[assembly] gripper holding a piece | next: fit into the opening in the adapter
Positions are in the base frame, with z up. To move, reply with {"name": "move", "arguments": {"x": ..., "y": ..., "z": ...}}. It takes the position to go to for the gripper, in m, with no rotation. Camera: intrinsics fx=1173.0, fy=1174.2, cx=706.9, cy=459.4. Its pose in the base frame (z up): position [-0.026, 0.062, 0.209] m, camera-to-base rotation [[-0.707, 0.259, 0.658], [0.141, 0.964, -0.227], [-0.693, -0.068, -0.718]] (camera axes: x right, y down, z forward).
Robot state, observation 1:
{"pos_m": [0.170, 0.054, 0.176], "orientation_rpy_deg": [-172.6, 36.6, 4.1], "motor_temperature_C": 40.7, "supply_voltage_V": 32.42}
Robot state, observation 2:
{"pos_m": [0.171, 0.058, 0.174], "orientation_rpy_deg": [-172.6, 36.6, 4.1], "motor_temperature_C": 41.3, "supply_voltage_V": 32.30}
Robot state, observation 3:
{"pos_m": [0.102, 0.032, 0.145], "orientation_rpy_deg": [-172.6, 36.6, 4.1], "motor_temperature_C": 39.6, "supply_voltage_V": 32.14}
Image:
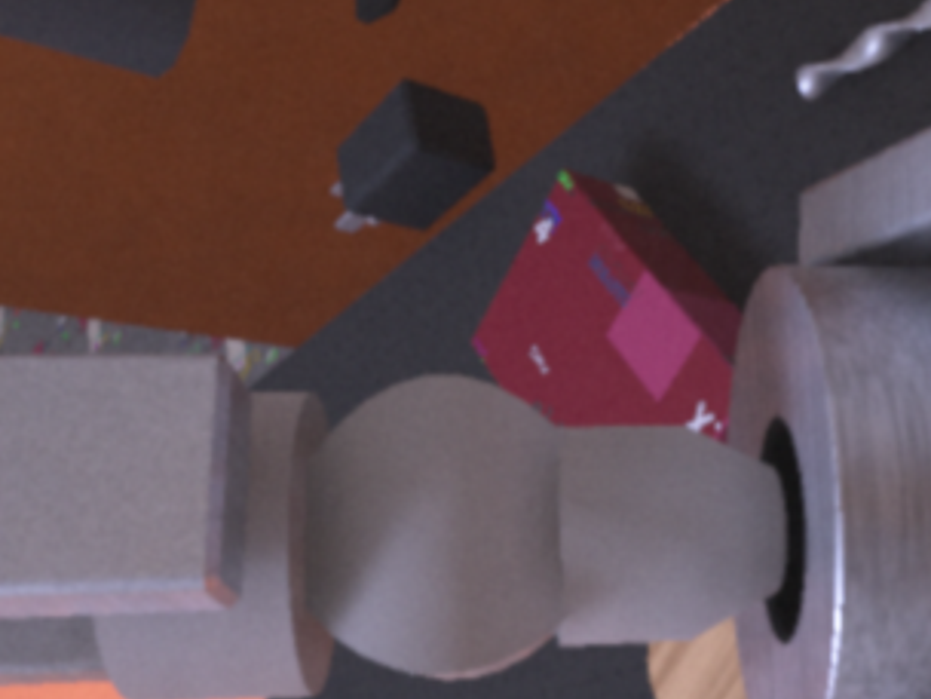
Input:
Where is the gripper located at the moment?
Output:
[0.102, 0.032, 0.145]
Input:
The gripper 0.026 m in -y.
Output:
{"name": "move", "arguments": {"x": 0.102, "y": 0.006, "z": 0.145}}
